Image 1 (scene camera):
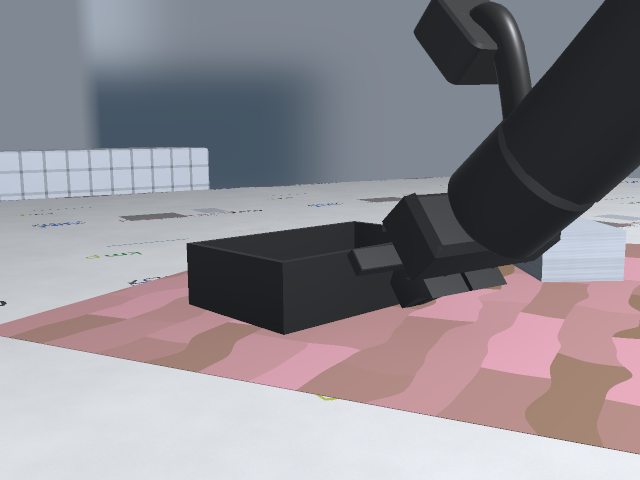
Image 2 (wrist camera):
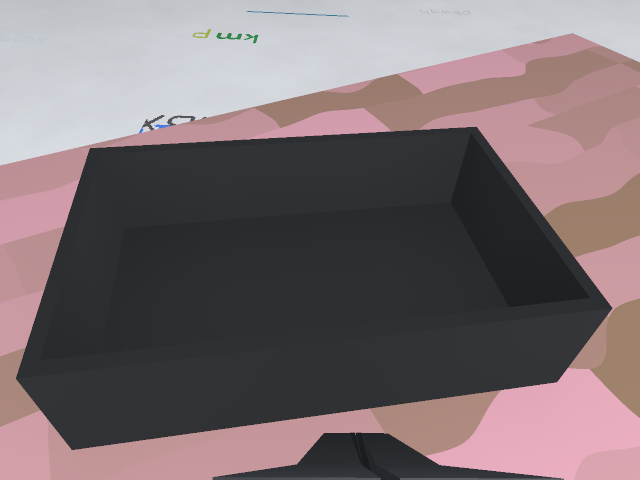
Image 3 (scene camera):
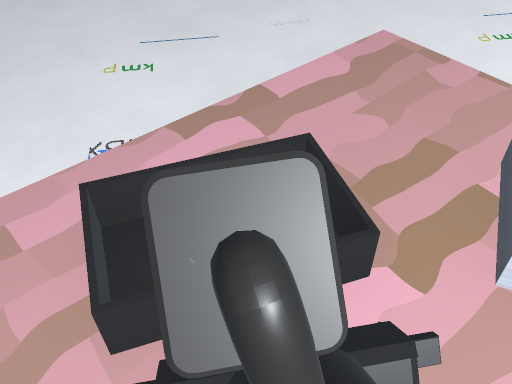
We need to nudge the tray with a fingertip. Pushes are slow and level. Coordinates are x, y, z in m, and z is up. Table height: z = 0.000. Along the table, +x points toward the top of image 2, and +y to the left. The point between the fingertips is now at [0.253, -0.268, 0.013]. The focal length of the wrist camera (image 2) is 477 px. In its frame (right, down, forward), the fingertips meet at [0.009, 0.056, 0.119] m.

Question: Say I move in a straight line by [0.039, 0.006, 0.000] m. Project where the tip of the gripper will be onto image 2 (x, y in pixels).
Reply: [327, 332]

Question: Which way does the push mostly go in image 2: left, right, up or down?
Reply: up

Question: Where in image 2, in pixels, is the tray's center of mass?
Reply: [310, 270]

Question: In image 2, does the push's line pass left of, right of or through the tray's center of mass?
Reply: Through it

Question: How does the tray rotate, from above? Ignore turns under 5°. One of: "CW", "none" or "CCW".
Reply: none

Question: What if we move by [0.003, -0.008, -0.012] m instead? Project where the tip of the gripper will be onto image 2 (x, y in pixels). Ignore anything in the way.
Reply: [378, 470]
